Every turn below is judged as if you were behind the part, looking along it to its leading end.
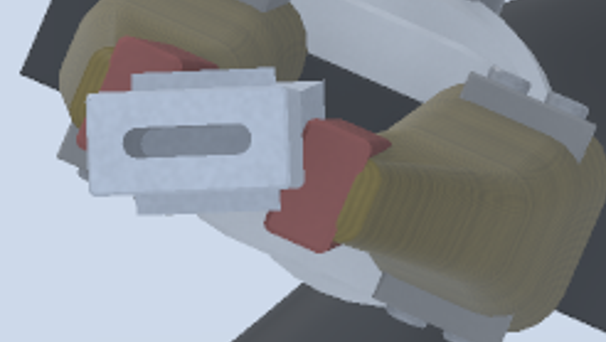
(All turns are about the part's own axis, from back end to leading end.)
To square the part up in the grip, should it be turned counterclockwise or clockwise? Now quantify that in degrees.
26 degrees counterclockwise
